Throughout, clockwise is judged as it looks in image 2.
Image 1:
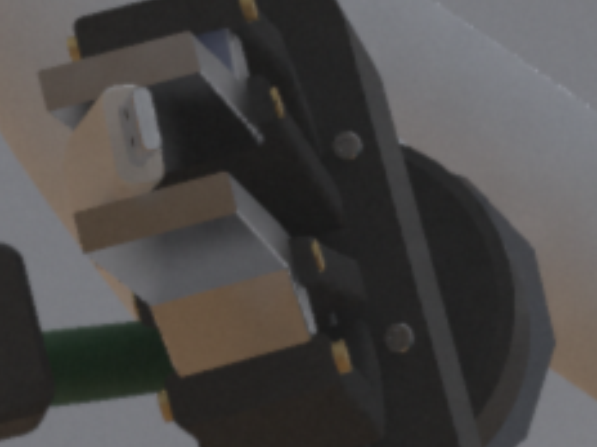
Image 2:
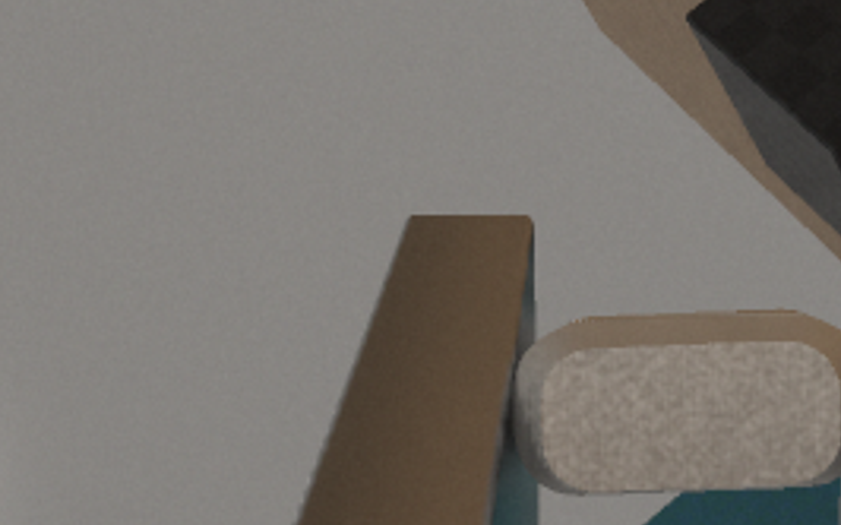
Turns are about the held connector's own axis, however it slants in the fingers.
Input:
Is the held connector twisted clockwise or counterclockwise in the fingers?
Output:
counterclockwise
